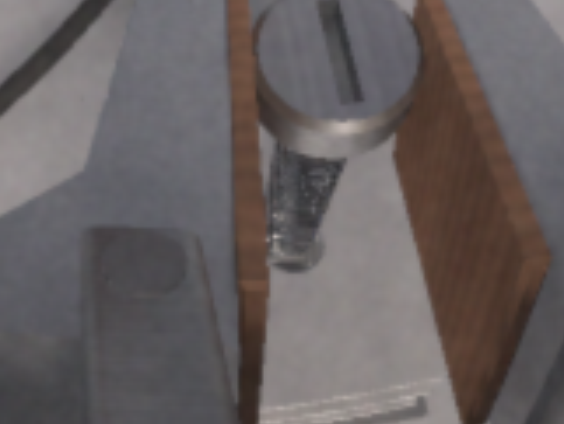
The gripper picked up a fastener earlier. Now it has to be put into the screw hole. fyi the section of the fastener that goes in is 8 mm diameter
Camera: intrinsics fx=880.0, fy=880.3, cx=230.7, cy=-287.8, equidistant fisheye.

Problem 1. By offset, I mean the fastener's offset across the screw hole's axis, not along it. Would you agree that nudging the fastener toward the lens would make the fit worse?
Yes
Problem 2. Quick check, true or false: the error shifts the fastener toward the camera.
True
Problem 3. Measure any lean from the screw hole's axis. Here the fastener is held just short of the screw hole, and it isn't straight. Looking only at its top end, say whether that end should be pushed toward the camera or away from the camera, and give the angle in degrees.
Away from the camera, 2°
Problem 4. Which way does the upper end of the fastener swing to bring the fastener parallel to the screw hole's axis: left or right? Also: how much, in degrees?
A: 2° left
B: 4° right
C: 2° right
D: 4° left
A
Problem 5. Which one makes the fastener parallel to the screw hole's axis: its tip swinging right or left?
right
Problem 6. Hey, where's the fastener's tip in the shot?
(287, 230)
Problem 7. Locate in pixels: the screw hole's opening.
(293, 245)
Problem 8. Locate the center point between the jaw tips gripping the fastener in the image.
(325, 78)
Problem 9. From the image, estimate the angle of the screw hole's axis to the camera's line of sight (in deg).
18°
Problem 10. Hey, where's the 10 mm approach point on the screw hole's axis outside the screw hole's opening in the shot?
(297, 225)
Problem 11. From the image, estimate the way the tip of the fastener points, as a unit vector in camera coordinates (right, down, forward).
[-0.03, 0.77, 0.64]
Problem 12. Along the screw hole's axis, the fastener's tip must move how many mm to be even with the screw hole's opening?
17.3 mm
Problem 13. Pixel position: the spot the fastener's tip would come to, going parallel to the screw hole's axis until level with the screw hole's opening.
(281, 265)
